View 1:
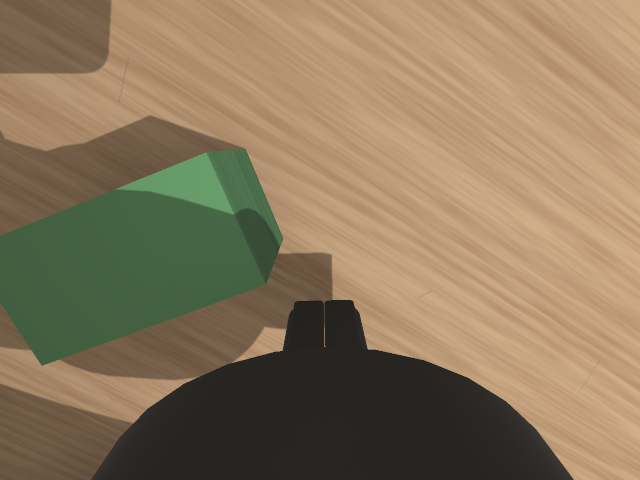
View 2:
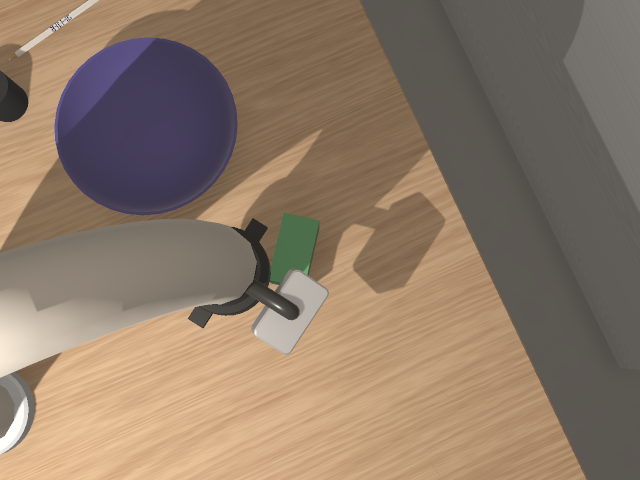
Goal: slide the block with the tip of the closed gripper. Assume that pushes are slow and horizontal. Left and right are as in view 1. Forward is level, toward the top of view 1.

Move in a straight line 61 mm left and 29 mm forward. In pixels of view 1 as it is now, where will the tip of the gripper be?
(151, 253)

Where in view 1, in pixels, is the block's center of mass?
(156, 243)

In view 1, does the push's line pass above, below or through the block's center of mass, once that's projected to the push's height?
Below it

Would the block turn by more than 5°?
Yes.

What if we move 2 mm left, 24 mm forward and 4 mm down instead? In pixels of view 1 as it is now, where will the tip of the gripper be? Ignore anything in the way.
(319, 262)

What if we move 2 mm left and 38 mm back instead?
(319, 413)
